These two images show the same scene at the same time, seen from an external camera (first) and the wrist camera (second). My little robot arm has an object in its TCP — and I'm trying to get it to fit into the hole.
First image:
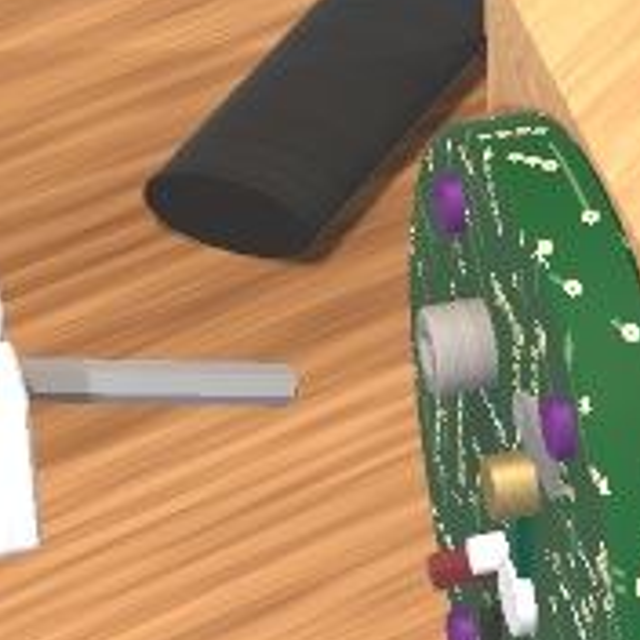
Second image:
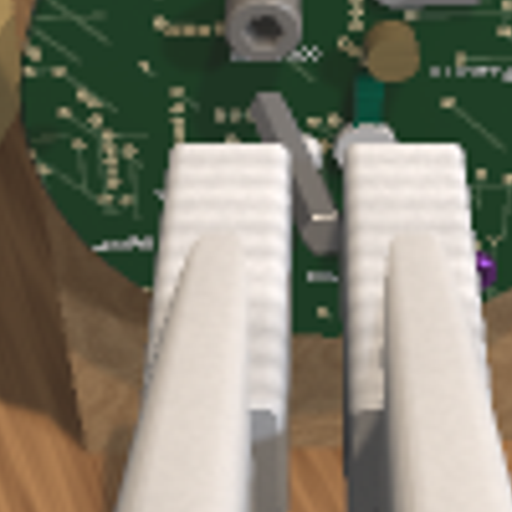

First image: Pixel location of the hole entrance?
(426, 353)
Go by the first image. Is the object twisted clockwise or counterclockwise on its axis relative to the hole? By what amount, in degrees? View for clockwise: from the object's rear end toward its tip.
Hard to tell from this view: somewhere between 27 degrees clockwise and 9 degrees counterclockwise. A closer look or another angle would help.
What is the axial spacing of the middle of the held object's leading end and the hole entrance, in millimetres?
13.6 mm
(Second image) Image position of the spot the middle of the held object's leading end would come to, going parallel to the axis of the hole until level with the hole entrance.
(266, 36)
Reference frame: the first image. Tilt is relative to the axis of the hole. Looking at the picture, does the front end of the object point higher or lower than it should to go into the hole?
lower
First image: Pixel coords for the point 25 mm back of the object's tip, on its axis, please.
(48, 380)
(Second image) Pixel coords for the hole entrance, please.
(263, 33)
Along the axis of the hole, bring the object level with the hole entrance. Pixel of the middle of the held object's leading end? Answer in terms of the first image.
(427, 359)
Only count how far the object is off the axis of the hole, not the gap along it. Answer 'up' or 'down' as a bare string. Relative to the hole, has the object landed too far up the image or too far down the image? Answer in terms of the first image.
down
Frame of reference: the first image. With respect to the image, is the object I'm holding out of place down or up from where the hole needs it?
down
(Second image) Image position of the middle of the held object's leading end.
(267, 107)
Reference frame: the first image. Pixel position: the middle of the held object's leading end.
(289, 385)
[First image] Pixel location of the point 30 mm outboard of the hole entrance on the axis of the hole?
(120, 409)
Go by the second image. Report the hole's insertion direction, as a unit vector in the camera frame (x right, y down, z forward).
[-0.04, -0.67, 0.74]
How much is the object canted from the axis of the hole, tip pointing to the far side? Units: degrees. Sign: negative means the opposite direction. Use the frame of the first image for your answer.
17
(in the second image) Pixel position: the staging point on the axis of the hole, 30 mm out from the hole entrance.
(267, 201)
